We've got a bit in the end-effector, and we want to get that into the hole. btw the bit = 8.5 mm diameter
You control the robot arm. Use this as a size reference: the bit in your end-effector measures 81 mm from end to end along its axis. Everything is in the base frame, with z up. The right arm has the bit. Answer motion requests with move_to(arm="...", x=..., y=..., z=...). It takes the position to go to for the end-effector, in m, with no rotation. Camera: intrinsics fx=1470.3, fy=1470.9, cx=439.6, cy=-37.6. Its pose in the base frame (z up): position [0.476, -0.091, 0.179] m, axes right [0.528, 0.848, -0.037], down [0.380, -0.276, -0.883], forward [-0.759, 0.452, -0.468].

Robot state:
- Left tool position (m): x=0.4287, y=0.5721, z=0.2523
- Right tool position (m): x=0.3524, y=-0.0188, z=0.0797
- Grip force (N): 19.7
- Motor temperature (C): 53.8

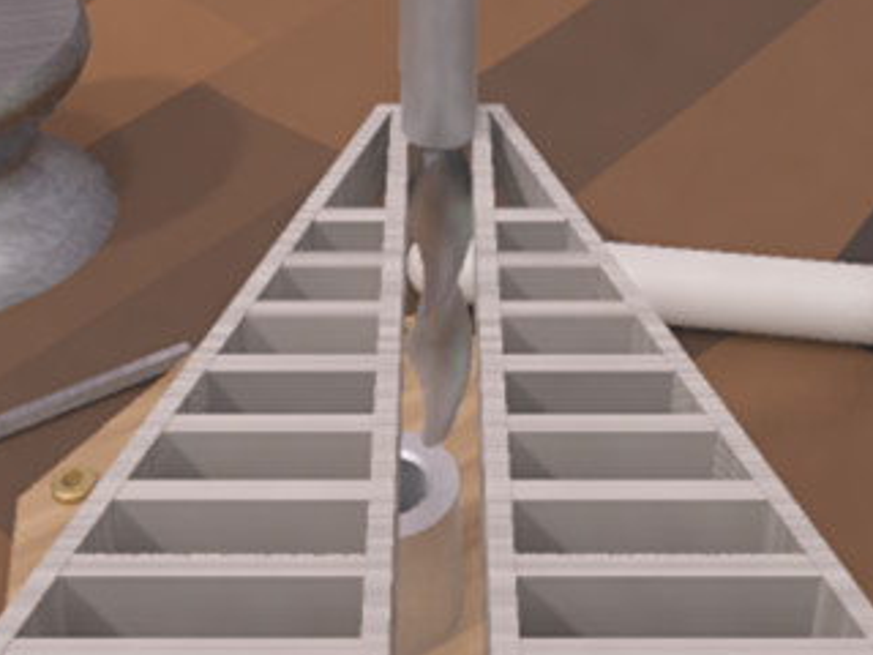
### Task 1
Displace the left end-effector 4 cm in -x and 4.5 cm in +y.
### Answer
move_to(arm="left", x=0.3887, y=0.6171, z=0.2523)
